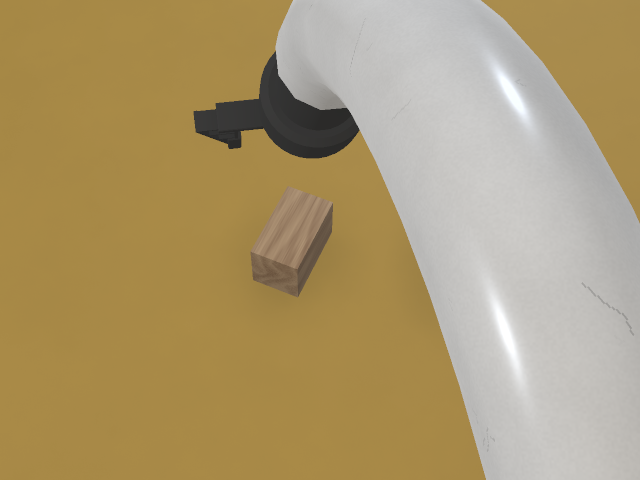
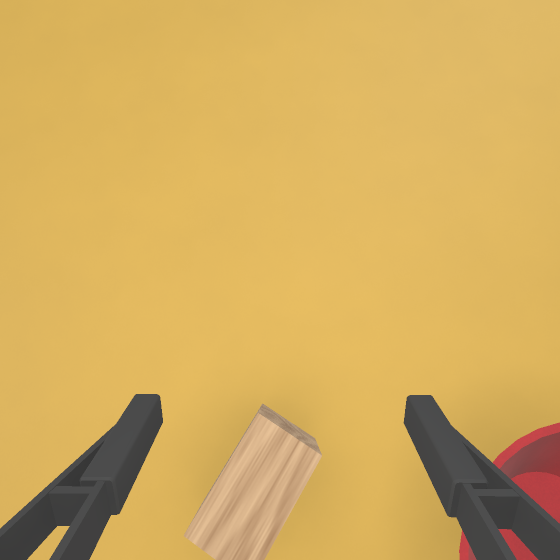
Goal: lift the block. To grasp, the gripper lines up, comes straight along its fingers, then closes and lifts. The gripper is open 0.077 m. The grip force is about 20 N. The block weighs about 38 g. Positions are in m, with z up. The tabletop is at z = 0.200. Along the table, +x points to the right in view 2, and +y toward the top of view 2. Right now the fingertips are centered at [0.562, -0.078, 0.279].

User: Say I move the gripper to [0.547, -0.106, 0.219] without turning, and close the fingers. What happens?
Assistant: It's held firmly, and lifts cleanly.

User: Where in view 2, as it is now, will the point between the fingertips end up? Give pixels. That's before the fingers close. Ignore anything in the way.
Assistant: [251, 457]

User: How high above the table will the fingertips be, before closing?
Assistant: 0.019 m

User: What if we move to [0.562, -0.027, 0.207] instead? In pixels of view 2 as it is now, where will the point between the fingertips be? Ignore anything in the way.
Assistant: [282, 294]

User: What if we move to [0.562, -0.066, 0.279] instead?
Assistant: [283, 369]
